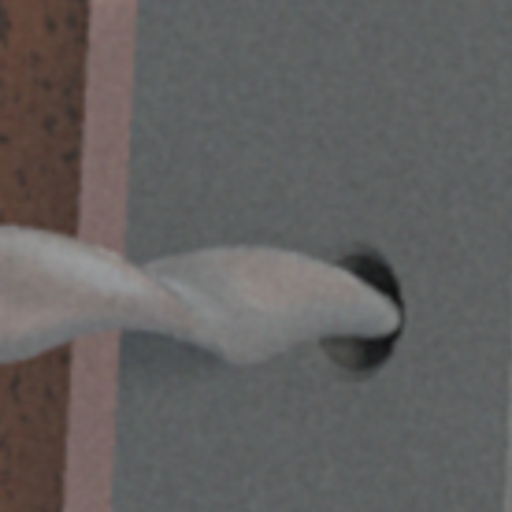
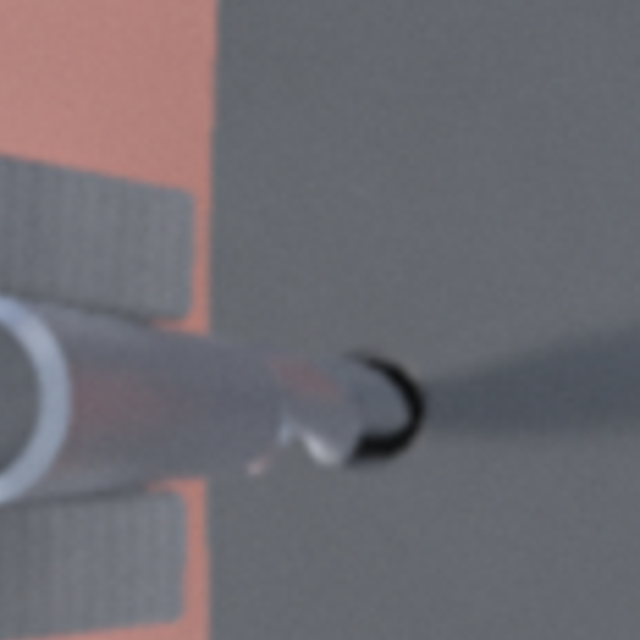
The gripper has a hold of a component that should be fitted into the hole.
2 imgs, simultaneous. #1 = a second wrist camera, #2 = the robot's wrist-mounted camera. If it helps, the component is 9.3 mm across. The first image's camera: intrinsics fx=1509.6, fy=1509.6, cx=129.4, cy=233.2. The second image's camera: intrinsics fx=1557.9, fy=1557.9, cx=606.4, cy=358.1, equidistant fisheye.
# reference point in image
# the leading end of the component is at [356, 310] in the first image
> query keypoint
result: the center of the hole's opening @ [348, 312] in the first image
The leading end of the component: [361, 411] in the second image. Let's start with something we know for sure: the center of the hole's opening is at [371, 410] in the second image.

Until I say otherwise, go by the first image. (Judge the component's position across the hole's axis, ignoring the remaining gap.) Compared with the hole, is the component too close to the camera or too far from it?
Too close
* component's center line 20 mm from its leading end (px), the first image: [177, 302]
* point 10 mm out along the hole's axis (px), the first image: [264, 308]
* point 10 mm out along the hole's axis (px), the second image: [348, 409]
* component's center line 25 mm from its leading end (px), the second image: [293, 409]
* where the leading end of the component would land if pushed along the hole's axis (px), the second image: [361, 411]
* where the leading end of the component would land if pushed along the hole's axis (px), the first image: [357, 310]

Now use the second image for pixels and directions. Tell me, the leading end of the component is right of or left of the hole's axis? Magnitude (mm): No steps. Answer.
1 mm left

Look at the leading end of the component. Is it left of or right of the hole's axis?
left
